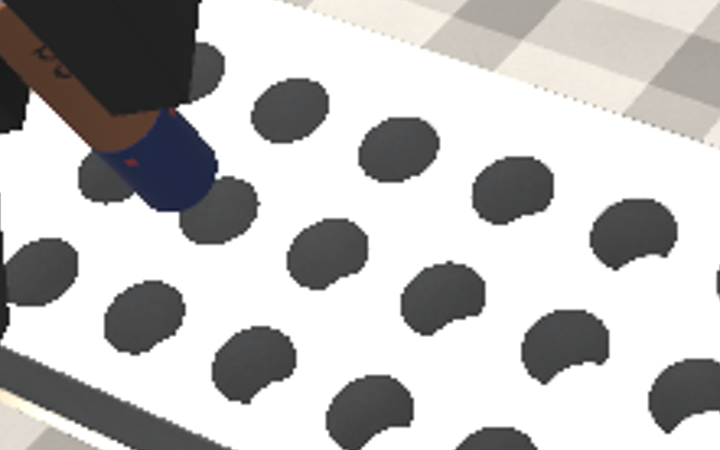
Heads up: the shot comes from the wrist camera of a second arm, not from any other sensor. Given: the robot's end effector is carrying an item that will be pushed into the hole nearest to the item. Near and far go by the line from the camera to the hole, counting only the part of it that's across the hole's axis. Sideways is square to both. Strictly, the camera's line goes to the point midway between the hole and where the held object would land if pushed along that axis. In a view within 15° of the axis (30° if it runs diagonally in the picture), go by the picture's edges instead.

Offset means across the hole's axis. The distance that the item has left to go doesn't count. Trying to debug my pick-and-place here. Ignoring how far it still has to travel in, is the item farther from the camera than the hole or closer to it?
Farther
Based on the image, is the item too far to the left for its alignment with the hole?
No
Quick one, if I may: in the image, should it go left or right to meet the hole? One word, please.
left
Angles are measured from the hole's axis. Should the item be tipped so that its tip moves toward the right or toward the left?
Its tip should move toward the left.
